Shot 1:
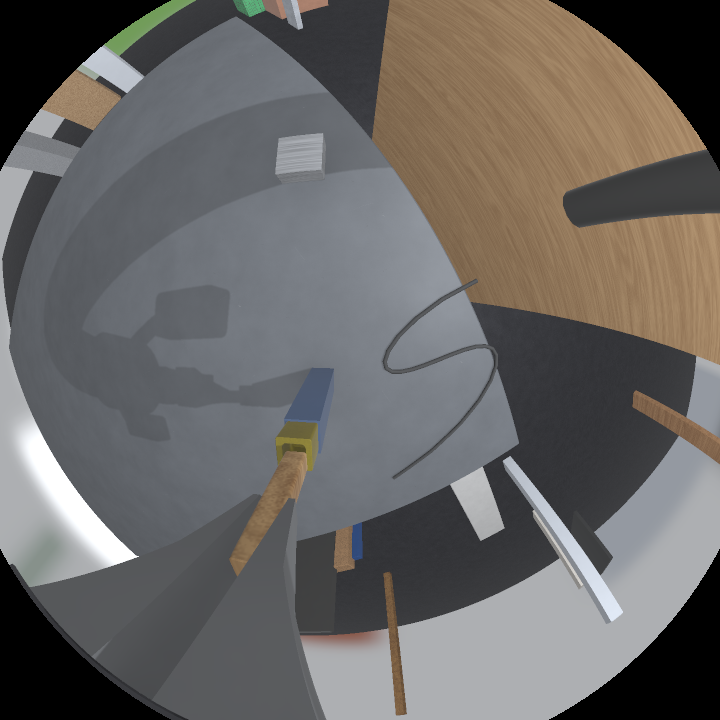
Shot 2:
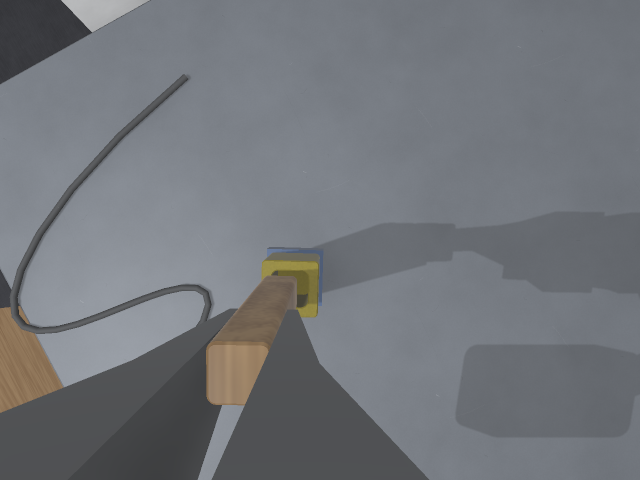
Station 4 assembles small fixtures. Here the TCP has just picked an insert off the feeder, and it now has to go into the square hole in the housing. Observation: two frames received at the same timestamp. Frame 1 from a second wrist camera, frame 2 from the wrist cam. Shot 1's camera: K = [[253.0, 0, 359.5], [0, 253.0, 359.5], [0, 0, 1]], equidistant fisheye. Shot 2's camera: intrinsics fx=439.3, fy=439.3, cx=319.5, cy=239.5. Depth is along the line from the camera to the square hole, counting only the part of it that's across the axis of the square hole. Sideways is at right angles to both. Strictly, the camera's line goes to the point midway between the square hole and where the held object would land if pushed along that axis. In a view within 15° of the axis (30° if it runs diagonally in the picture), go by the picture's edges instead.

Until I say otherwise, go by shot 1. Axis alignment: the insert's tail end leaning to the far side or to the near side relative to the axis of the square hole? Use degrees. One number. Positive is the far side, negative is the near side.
0
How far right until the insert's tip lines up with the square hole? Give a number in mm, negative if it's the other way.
-3
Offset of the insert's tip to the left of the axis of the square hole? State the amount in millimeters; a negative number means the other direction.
-3
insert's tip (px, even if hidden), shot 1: [296, 460]
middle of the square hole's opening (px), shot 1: [293, 454]
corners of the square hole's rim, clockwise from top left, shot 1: [281, 443], [304, 445], [306, 465], [283, 463]
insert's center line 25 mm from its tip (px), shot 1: [284, 487]
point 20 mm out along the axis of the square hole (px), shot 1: [284, 473]
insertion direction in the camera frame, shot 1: [-0.02, -0.12, 0.99]
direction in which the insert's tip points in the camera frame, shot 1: [-0.02, -0.12, 0.99]
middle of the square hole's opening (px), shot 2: [289, 289]
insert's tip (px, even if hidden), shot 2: [280, 292]
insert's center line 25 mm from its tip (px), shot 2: [271, 309]
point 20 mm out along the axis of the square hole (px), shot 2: [284, 301]
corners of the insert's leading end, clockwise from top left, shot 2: [264, 276], [295, 277], [295, 307], [264, 307]
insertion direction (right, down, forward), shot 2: [0.01, -0.08, 1.00]
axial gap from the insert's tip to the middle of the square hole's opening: 6 mm
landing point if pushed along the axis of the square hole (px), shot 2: [281, 288]
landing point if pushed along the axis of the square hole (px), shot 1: [298, 455]
